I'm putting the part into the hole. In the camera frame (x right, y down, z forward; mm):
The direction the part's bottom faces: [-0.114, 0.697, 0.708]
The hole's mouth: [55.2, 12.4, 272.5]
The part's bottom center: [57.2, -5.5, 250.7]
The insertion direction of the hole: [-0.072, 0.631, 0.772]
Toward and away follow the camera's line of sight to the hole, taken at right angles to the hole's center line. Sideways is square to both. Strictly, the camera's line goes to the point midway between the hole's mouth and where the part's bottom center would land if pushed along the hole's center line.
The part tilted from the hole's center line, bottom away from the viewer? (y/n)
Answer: no

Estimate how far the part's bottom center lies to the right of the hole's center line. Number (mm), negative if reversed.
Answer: 0.0

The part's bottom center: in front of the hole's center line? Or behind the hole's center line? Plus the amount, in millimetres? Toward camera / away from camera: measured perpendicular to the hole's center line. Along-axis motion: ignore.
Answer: 0.0 mm
